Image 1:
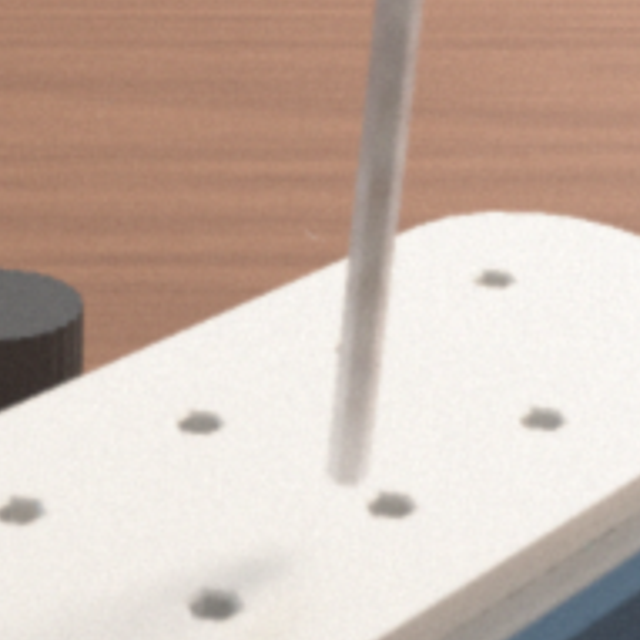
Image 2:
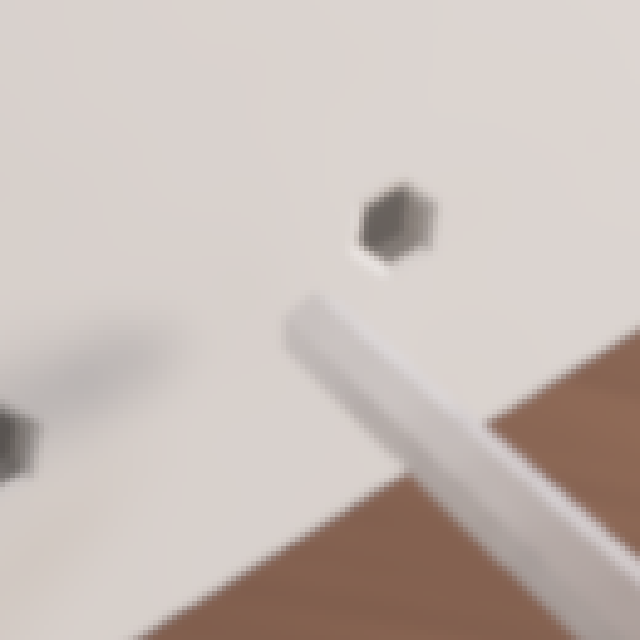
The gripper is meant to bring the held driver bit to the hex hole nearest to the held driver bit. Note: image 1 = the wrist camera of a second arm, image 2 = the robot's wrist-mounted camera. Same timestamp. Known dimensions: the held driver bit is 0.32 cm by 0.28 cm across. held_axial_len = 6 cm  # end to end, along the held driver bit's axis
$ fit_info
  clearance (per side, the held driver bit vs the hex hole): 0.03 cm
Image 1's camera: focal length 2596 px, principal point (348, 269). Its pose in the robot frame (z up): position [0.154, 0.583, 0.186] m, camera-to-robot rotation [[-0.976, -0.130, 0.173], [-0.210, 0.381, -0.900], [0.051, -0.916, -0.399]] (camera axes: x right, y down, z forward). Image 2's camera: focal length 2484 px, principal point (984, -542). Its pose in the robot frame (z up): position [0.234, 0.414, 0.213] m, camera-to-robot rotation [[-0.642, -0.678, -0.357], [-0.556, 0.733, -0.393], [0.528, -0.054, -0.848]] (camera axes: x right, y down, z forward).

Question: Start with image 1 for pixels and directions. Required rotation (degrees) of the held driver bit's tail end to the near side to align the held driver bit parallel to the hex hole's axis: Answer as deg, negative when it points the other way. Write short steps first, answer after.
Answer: Tip at (346, 478)
30 mm back along its center line: (388, 102)
If it were straight, that would be at (368, 95)
The difference has a component of 5.3 px to the near side
At about 4.92 px/mm, that's 5.3 / 4.92 = 1.1 mm
Its tail end leans asin(1.1 / 30) = 2° that way, so its tip points to the far side
Answer: -2
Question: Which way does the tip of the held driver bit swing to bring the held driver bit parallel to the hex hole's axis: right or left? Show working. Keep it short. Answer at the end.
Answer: Tip at (346, 478)
30 mm back along its center line: (388, 102)
If it were straight, that would be at (368, 95)
The difference has a component of 20.2 px right
At about 14.44 px/mm, that's 20.2 / 14.44 = 1.4 mm
Its tail end leans asin(1.4 / 30) = 3° that way, so its tip points left
Answer: Right
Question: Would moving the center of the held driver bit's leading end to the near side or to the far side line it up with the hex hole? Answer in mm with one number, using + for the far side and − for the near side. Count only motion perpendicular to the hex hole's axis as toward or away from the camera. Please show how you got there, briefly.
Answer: Image 1: tip at (346, 478), hex hole at (389, 504)
Image 2: tip at (312, 325), hex hole at (394, 227)
Let g be the gap along the axis, d the offset away from image 1's camera, and s the offset to the right in image 1
s ≈ -3.3 mm
In image 1 it looks 1.7 mm out along the axis: 0.88 g + 0.48 d = 1.7
In image 2 it looks 5.5 mm across the axis (down is positive): -1.0 d - 0.09 s = 5.5
Solving: g = 4.8 mm, d = -5.2 mm
Answer: +5.2
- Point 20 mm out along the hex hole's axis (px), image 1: (404, 264)
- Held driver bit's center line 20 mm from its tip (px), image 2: (471, 472)
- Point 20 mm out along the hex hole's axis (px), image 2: (547, 325)
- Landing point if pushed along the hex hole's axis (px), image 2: (282, 301)
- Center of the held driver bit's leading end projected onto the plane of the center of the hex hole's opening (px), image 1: (343, 535)
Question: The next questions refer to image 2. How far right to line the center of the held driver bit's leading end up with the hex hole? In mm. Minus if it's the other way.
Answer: +5.5
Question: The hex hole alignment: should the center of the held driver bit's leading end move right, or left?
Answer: Right
